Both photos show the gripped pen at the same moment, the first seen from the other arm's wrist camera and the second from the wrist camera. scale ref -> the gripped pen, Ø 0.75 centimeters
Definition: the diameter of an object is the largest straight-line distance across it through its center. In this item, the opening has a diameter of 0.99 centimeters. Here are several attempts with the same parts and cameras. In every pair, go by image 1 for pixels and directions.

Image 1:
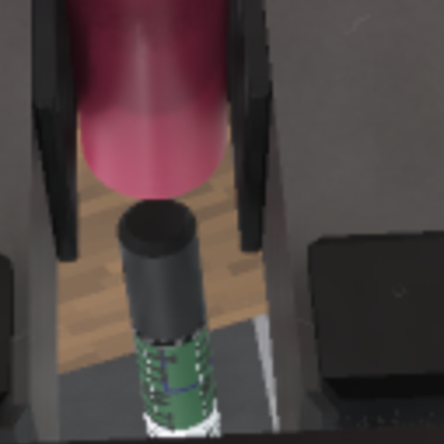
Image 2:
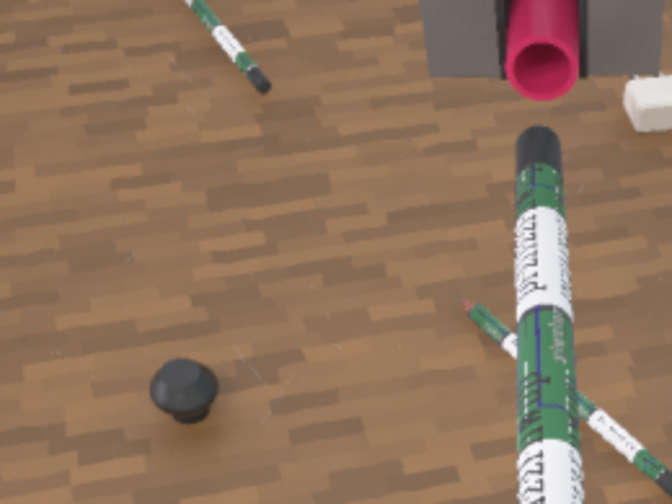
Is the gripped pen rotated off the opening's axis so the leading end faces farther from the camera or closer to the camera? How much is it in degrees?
12° farther
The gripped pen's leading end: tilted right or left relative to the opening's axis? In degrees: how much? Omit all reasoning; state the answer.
3° left
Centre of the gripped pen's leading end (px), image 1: (155, 220)
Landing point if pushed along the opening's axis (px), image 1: (150, 117)

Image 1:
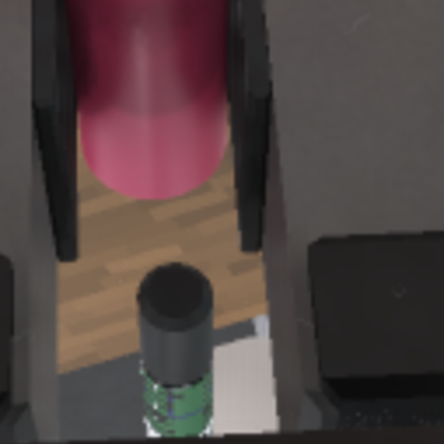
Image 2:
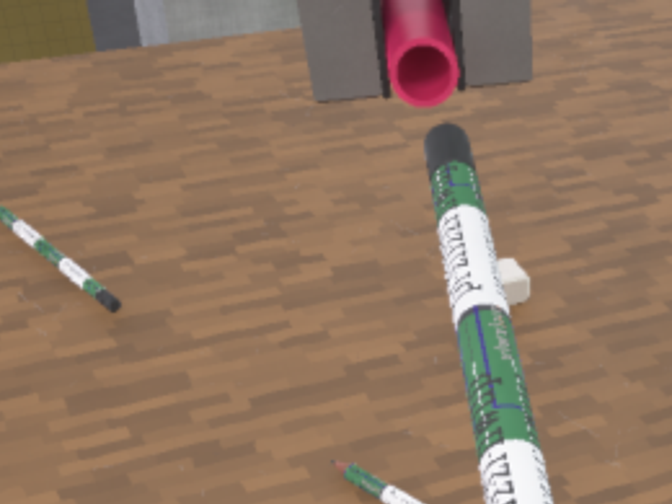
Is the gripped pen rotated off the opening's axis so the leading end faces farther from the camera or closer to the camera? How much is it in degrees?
0°
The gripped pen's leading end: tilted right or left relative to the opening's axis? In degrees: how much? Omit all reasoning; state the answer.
0°
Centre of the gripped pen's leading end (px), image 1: (175, 292)
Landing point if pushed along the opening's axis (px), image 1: (169, 137)

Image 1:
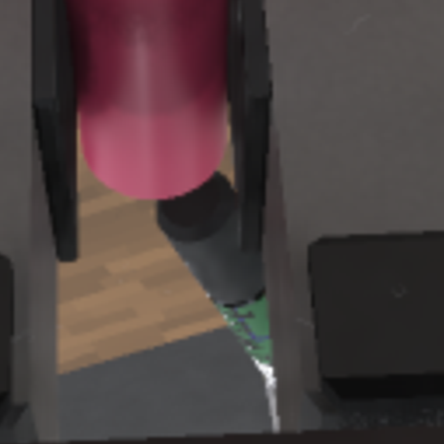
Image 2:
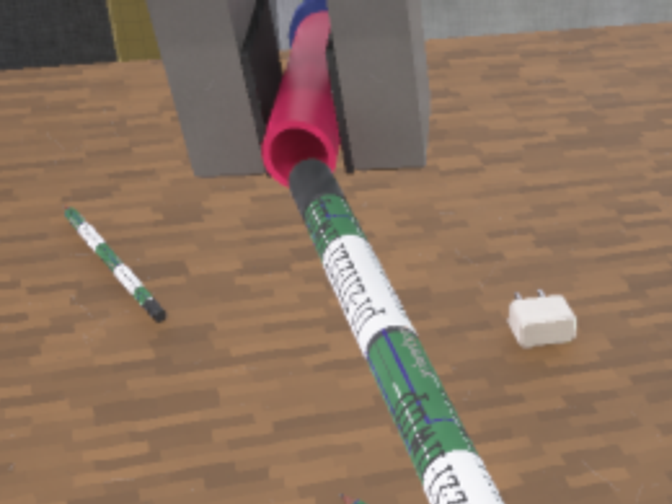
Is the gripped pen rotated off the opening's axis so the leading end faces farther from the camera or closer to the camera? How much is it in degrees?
0°
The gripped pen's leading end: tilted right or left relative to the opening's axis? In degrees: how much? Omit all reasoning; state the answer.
19° left
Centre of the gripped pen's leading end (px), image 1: (190, 199)
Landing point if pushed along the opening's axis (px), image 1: (189, 141)

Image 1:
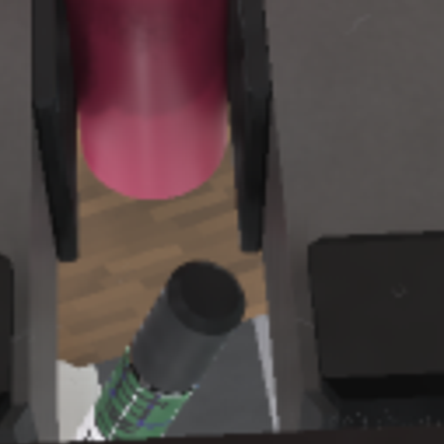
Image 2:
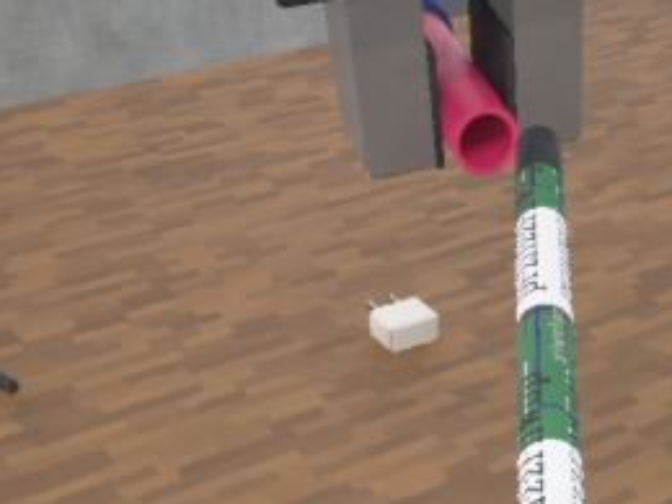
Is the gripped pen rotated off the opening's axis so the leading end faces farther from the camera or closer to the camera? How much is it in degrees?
1° farther
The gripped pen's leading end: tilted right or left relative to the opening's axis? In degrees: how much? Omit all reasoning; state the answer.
18° right
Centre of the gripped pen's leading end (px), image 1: (209, 292)
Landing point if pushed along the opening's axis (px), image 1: (209, 195)

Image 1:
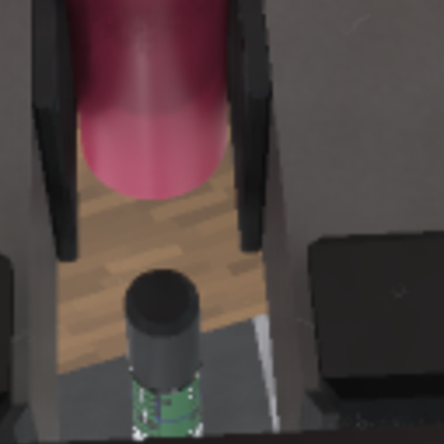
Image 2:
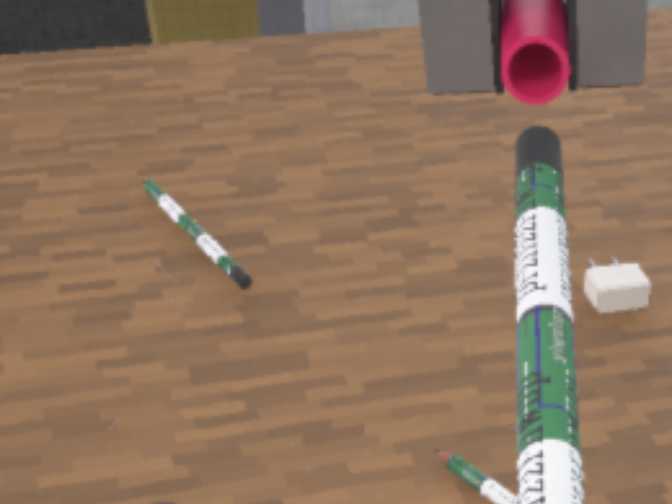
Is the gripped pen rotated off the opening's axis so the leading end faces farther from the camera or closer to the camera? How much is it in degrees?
0°
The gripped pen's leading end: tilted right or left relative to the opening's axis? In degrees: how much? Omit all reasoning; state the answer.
0°
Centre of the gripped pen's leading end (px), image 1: (161, 297)
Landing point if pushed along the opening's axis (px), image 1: (153, 136)

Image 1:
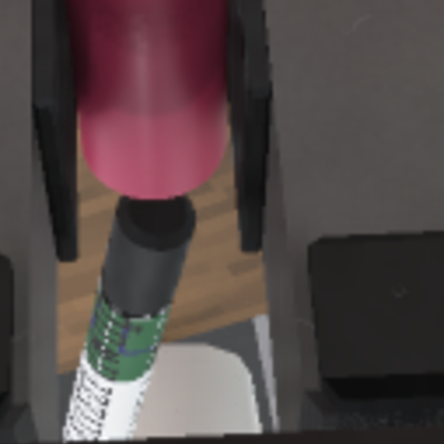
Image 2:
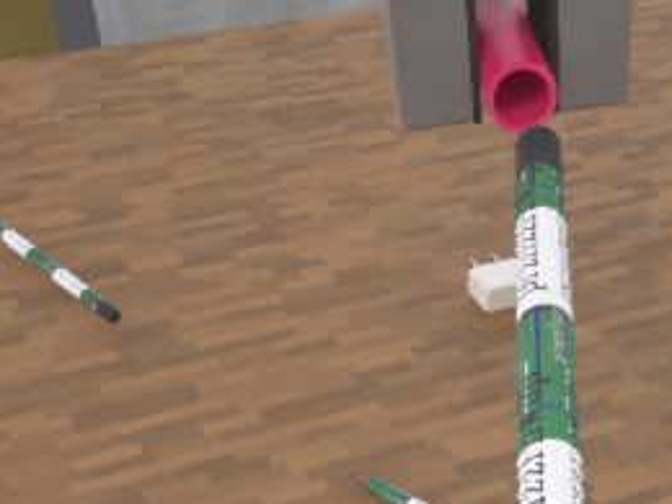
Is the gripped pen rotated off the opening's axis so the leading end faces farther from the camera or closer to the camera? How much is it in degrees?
1° farther
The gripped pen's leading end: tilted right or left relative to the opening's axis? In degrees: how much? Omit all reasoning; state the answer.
10° right
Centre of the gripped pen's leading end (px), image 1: (157, 209)
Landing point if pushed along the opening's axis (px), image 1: (153, 122)
